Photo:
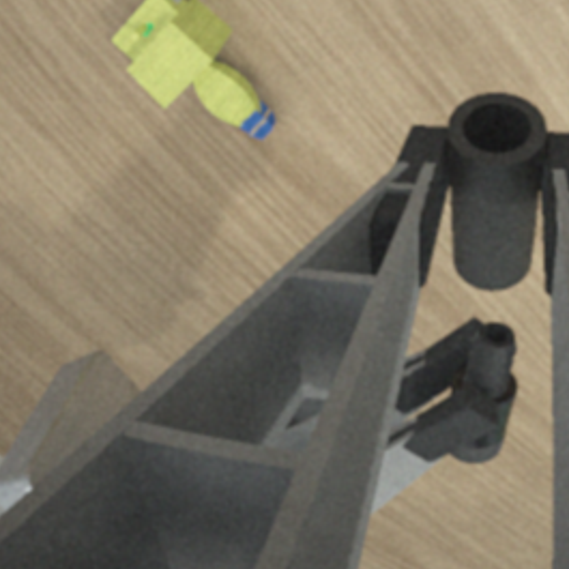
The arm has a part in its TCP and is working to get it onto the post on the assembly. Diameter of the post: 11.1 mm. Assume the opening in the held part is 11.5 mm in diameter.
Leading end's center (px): [492, 257]
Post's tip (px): [496, 334]
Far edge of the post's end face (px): [499, 322]
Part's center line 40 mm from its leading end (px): [497, 128]
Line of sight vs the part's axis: 32.4°
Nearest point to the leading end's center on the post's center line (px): [515, 249]
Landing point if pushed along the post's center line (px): [475, 343]

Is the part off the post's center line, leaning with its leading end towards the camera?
No

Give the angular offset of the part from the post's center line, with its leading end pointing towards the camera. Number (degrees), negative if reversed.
-19.1

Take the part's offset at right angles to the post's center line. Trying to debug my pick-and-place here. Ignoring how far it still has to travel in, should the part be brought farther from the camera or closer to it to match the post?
Farther

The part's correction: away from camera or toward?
Away from the camera.

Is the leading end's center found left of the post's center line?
Yes

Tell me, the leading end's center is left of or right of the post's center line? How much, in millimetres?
Left, 4 mm
